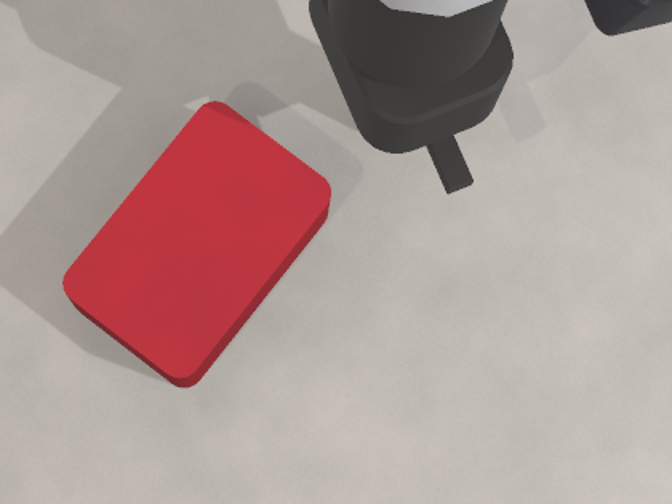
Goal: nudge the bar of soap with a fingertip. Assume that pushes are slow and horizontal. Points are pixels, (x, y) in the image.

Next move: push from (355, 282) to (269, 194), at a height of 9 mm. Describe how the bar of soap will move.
It slides, and turns counterclockwise by about 30° (seen from above).
